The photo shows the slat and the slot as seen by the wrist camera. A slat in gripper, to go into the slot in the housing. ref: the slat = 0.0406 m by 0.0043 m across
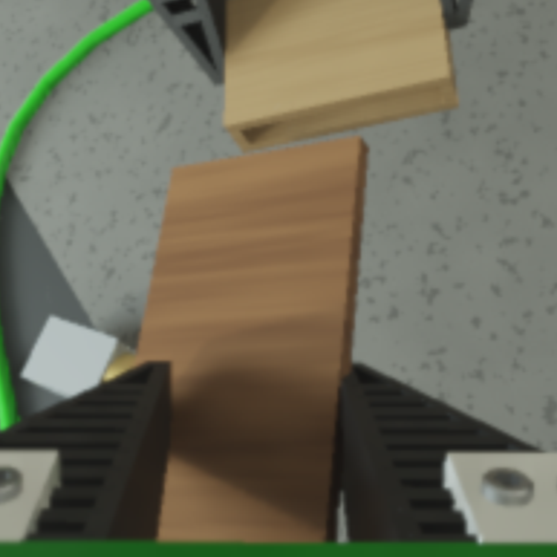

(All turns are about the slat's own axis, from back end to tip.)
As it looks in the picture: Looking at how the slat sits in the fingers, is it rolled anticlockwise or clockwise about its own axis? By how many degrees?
Anticlockwise, 29°
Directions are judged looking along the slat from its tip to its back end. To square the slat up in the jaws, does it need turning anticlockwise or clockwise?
Anticlockwise
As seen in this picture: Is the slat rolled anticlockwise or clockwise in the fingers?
Anticlockwise
